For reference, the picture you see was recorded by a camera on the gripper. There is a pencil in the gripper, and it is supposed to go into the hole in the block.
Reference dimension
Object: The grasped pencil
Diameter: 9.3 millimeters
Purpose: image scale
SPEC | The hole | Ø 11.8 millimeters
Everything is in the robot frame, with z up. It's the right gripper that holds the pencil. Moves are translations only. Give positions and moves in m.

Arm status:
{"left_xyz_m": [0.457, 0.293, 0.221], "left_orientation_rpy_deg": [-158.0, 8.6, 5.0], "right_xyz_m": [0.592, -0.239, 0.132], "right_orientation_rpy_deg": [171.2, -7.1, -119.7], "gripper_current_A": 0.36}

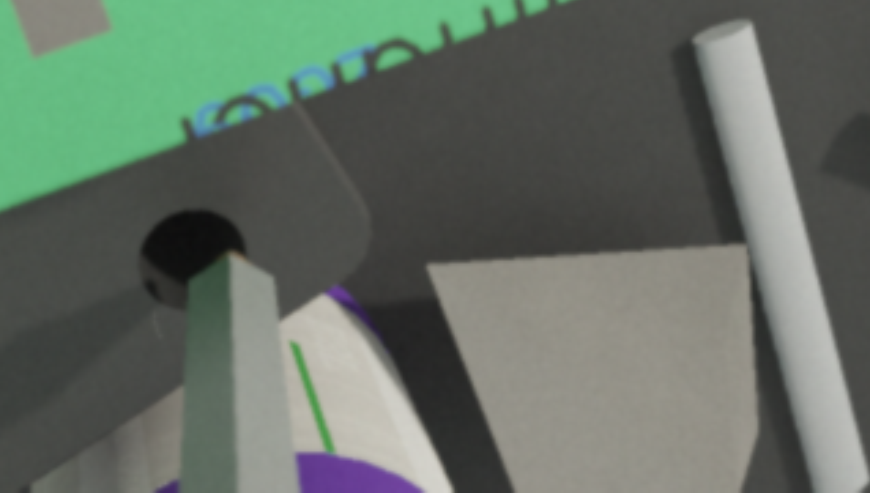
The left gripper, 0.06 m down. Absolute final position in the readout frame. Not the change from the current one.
[0.457, 0.293, 0.161]
